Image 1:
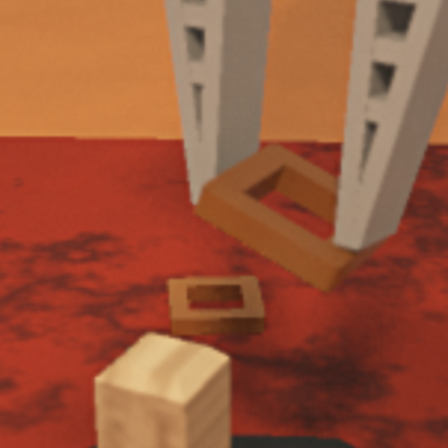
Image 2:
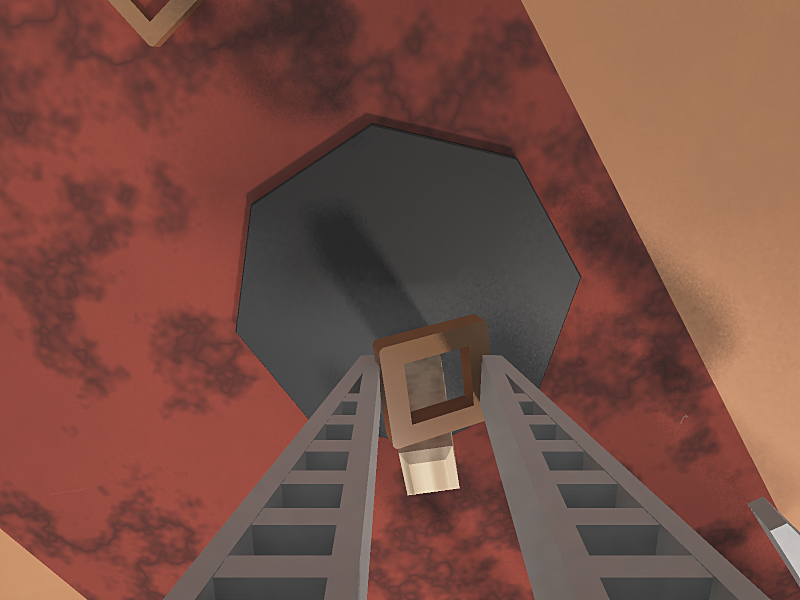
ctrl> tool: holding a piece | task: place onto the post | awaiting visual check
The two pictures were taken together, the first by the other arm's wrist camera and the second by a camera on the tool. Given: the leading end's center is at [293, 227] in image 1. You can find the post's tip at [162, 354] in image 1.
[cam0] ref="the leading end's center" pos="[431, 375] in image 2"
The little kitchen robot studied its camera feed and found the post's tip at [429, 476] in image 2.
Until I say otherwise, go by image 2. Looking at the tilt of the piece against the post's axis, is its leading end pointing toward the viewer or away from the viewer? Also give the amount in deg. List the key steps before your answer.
Leading end at [431, 375]
10 mm back along its center line: [452, 399]
If it were straight, that would be at [434, 403]
The difference has a component of 1.5 px toward the viewer
At about 4.66 px/mm, that's 1.5 / 4.66 = 0.3 mm
Its back end leans asin(0.3 / 10) = 2° that way, so its leading end points away from the viewer
=> 2° away

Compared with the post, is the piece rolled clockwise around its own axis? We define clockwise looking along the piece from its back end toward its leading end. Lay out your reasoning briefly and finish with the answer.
Across its leading end, its midline runs from [379, 390] to [480, 361]
Matched to the post, that would run from [379, 393] to [480, 358]
So it's rolled about 3° clockwise
=> yes

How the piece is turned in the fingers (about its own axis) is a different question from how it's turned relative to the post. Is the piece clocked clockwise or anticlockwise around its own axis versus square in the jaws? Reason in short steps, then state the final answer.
Across its leading end, its midline runs from [379, 390] to [480, 361]
Square in the fingers, that would run from [378, 384] to [480, 367]
So it's rolled about 7° anticlockwise
=> anticlockwise

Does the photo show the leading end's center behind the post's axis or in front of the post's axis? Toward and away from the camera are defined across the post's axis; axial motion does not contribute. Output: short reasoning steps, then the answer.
Image 2: leading end at [431, 375], post at [429, 476]
Image 1: leading end at [293, 227], post at [162, 354]
Let g be the gap along the axis, d the offset away from image 2's camera, and s the offset to the right in image 2
s ≈ 2.1 mm
In image 2 it looks -19.1 mm out along the axis: 0.65 g + 0.76 d - 0.01 s = -19.1
In image 1 it looks 17.4 mm out along the axis: 0.87 g - 0.4 d - 0.27 s = 17.4
Solving: g = 6.5 mm, d = -30.7 mm
=> in front

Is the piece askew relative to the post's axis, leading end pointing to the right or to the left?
left
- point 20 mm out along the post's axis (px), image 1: [158, 204]
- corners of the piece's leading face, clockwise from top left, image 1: [190, 213], [264, 166], [389, 240], [326, 295]
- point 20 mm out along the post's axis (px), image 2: [434, 546]
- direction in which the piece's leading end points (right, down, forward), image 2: [-0.33, -0.30, 0.89]
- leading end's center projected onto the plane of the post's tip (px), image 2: [429, 360]
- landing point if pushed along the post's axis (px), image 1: [291, 268]
